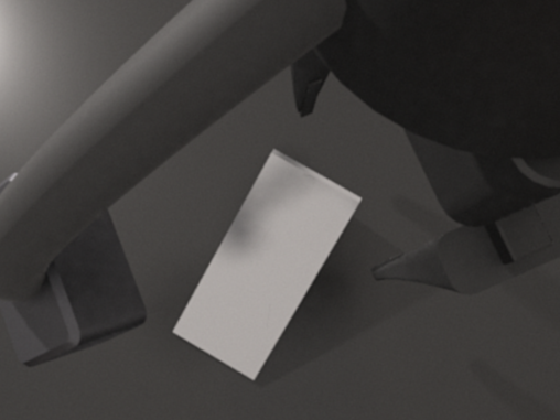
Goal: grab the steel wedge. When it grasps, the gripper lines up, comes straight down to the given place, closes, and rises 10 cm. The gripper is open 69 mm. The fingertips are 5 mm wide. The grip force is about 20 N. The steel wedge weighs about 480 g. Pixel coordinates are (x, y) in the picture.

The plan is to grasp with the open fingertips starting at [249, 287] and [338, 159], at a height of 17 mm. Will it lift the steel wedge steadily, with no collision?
No.
